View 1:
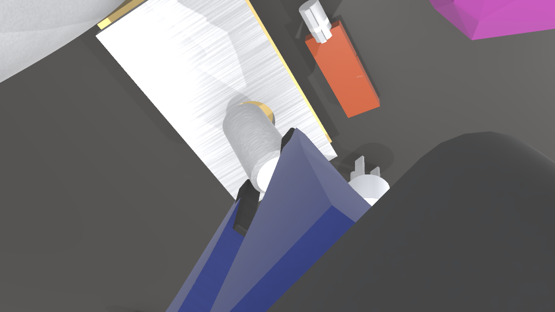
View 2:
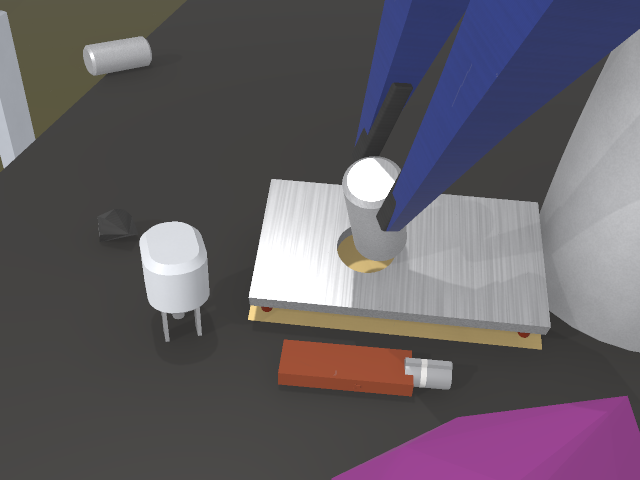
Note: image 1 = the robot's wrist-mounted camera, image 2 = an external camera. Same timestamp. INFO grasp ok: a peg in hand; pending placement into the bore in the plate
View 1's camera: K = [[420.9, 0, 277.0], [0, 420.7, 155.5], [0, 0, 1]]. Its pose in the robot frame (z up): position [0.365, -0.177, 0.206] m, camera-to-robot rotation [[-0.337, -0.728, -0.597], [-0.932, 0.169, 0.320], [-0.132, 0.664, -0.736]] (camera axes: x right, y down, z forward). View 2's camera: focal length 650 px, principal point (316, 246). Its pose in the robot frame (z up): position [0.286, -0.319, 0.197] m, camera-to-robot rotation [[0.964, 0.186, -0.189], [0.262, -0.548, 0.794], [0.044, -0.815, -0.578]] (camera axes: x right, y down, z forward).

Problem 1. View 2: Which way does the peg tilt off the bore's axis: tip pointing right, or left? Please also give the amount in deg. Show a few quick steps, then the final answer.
Tip at (380, 239)
30 mm back along its center line: (375, 202)
If it were straight, that would be at (387, 193)
The difference has a component of 10.6 px left
At about 2.72 px/mm, that's 10.6 / 2.72 = 3.9 mm
Its tail end leans asin(3.9 / 30) = 7° that way, so its tip points right
Answer: 7 deg right
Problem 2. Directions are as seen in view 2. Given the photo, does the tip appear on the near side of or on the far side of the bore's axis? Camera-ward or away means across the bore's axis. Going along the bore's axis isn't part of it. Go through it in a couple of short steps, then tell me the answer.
View 2: tip at (380, 239), bore at (366, 247)
View 1: tip at (243, 121), bore at (251, 123)
Let g be the gap along the axis, d the offset away from view 2's camera, and s the offset to the right in view 2
s ≈ 5.2 mm
In view 2 it looks 4.2 mm out along the axis: 0.56 g + 0.83 d - 0.01 s = 4.2
In view 1 it looks -3.4 mm across the axis (right is positive): -0.97 d - 0.24 s = -3.4
Solving: g = 4.3 mm, d = 2.2 mm
Answer: far side
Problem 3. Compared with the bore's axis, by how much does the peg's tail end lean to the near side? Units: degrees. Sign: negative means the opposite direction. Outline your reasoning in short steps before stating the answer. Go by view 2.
Tip at (380, 239)
30 mm back along its center line: (375, 202)
If it were straight, that would be at (387, 193)
The difference has a component of 9.3 px to the near side
At about 2.12 px/mm, that's 9.3 / 2.12 = 4.4 mm
Its tail end leans asin(4.4 / 30) = 8° that way, so its tip points to the far side
Answer: 8
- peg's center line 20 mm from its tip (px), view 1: (256, 142)
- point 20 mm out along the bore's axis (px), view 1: (256, 143)
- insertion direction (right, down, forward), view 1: [-0.18, -0.52, 0.83]
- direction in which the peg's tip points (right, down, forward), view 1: [-0.37, -0.53, 0.76]
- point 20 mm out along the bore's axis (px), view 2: (369, 219)
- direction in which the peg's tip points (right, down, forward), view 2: [0.15, 0.44, 0.88]
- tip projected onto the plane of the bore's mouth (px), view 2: (379, 245)
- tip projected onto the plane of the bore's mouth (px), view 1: (242, 117)
